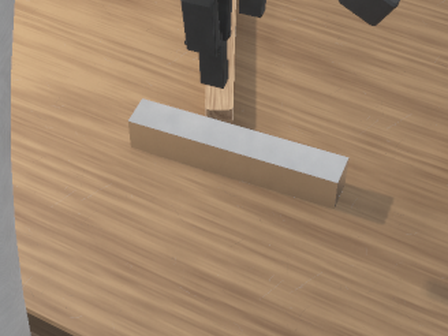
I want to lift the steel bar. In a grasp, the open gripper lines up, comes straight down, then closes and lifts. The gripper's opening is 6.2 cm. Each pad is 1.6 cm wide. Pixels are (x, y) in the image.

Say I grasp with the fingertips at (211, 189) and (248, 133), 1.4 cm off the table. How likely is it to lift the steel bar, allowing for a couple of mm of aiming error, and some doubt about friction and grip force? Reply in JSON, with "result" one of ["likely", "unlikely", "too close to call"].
{"result": "likely"}
